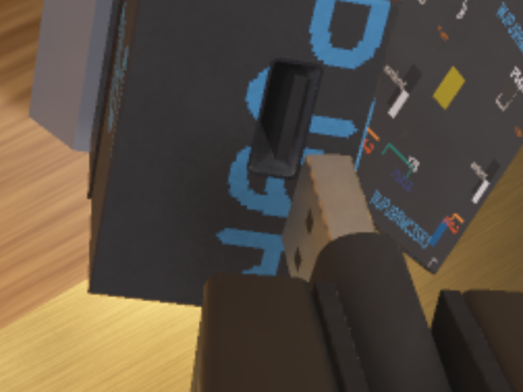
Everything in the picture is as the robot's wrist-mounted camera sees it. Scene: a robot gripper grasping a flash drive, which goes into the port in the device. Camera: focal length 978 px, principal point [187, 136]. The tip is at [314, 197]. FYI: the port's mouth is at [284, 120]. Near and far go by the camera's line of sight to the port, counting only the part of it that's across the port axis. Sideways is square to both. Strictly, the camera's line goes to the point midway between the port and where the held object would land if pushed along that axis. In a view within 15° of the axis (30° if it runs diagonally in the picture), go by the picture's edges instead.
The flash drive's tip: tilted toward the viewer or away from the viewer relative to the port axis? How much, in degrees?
20° toward
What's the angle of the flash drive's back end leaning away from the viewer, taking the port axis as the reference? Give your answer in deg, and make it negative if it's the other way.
+20
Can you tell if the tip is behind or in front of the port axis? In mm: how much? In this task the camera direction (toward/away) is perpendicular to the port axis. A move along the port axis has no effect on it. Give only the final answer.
5.2 mm behind
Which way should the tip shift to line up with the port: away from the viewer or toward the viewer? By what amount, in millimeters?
5.2 mm toward
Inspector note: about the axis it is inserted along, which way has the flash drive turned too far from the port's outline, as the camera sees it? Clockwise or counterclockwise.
counterclockwise
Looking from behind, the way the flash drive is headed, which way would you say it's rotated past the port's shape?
Counterclockwise.
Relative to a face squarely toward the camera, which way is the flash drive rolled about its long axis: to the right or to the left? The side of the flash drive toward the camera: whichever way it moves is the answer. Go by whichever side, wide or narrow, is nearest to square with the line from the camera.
Right
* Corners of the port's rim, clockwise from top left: [274, 60], [320, 67], [294, 177], [249, 171]
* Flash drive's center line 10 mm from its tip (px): [336, 277]
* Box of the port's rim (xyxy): [249, 60, 320, 177]
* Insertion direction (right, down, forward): [-0.07, -0.37, 0.92]
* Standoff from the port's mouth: 8.3 mm
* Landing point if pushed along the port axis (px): [299, 163]
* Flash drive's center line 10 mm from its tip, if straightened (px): [336, 245]
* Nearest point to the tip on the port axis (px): [298, 151]
